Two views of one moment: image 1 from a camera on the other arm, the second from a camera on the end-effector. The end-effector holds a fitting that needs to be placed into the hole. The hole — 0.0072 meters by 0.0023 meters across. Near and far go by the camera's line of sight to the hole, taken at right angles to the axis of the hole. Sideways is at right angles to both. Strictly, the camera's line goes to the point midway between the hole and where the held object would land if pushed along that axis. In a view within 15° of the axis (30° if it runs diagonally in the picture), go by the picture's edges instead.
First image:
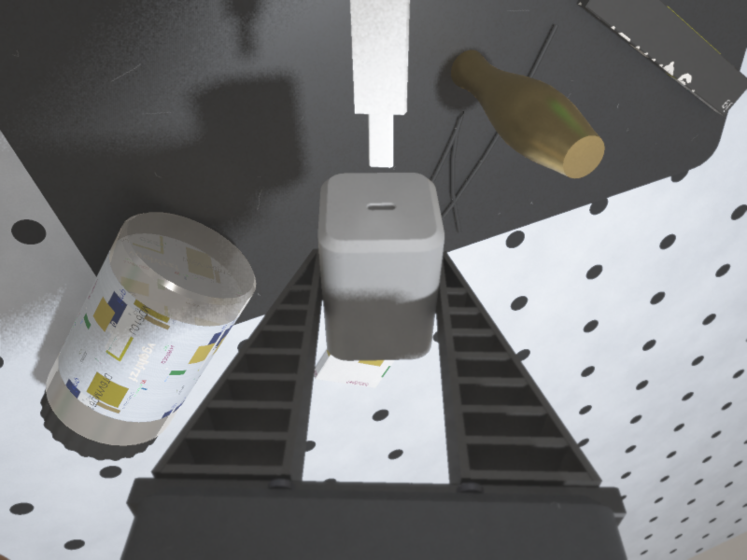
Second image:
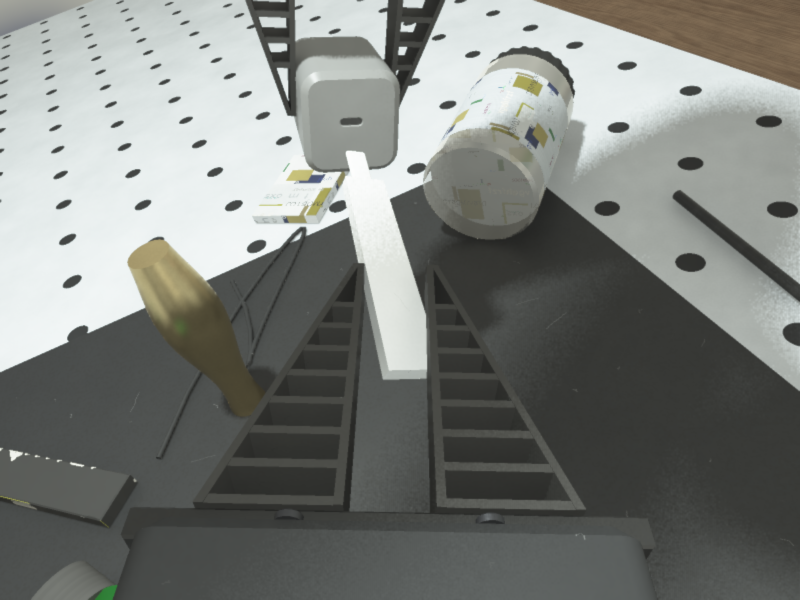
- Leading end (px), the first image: (381, 166)
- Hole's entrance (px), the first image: (381, 206)
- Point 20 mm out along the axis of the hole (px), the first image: (382, 138)
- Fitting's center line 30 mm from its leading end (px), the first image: (380, 43)
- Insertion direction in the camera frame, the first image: [-0.01, 0.72, 0.69]
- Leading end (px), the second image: (355, 153)
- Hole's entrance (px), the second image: (351, 122)
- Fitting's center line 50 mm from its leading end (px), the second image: (386, 272)
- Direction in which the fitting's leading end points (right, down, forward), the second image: [-0.22, -0.80, 0.56]
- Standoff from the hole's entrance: 7 mm
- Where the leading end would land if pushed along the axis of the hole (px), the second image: (351, 144)
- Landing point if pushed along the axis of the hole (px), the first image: (380, 189)

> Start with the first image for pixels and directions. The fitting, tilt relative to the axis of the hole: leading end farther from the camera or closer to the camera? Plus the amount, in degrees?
Closer, 18°

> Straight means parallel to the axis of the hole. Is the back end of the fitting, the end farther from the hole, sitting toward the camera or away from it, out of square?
Away from it

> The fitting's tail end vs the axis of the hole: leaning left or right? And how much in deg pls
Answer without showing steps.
Left, 1°

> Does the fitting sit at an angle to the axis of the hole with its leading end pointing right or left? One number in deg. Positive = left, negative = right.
-1

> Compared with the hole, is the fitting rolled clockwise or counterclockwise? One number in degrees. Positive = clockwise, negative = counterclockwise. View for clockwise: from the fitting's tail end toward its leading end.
14

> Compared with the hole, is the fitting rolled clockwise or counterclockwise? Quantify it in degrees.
Clockwise, 14°

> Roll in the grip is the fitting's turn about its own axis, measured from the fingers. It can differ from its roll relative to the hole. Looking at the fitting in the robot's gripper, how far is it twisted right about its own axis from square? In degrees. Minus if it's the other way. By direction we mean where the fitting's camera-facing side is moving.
-19

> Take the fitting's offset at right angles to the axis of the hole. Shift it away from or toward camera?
Toward

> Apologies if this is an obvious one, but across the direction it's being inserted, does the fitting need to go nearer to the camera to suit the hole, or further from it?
nearer
